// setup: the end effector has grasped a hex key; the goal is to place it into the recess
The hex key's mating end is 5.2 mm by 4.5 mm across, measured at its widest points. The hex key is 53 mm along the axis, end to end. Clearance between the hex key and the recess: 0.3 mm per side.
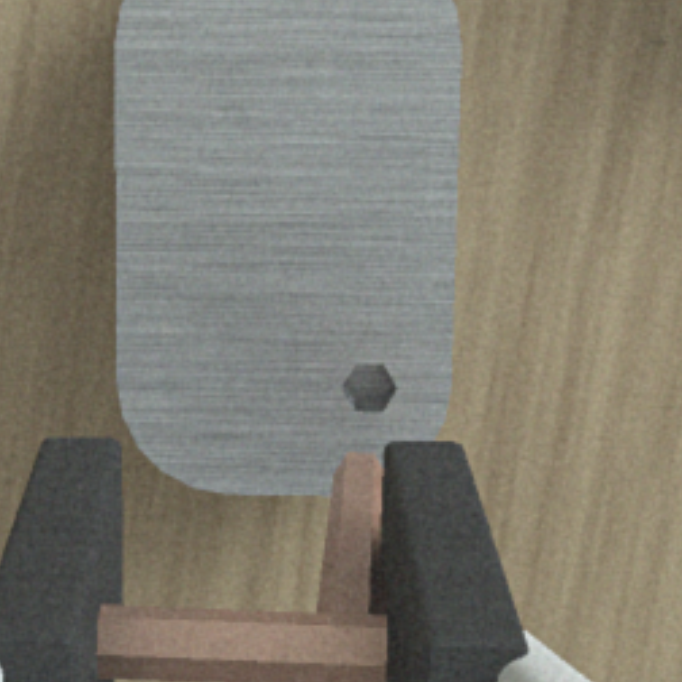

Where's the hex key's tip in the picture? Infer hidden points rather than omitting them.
(360, 474)

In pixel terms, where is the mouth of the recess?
(369, 388)

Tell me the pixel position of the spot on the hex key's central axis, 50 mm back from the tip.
(348, 649)

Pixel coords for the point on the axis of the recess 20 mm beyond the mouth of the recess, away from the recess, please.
(377, 431)

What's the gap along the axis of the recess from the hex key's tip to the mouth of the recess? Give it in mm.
Unclear from nearly end-on: probably 0 to 13 mm. A side view would settle it.

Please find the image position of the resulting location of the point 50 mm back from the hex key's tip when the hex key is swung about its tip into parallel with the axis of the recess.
(384, 652)

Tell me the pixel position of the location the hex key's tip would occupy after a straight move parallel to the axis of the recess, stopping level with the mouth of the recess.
(356, 449)

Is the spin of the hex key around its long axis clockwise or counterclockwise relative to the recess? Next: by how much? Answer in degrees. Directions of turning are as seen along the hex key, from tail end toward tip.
0°

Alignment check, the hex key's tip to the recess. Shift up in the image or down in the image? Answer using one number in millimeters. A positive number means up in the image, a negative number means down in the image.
6.6

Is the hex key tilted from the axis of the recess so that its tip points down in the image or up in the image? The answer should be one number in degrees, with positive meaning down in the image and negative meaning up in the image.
0

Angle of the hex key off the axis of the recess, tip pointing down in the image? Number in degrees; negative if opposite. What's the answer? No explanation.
0

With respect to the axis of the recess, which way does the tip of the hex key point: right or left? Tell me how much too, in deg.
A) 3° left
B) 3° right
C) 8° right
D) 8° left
B

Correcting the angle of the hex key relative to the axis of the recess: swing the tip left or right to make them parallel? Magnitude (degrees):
left, 3°

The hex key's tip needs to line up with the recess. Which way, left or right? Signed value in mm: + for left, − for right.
-1.2

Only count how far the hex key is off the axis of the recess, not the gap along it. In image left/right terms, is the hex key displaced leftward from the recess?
Yes

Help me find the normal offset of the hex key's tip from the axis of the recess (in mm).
6.7 mm
